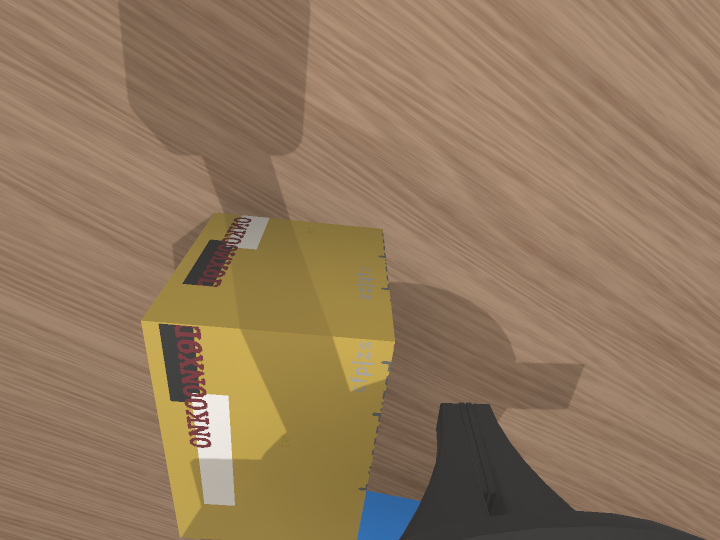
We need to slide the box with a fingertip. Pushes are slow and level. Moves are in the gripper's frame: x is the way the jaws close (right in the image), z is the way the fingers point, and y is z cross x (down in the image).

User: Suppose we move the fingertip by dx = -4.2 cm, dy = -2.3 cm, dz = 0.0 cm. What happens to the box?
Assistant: It slides, and turns counterclockwise by about 30° (seen from above).

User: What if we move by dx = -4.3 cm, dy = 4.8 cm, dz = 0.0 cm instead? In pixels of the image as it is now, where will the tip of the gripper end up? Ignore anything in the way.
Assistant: (309, 513)

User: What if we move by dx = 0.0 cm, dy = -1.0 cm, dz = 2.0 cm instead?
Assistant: (453, 339)

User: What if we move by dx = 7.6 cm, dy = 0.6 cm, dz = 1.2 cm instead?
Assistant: (698, 402)

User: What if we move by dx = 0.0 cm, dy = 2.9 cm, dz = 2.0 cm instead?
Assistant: (438, 426)

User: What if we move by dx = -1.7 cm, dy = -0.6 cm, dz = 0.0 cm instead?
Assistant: (400, 399)

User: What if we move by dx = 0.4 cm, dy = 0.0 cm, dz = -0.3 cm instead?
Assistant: (480, 424)
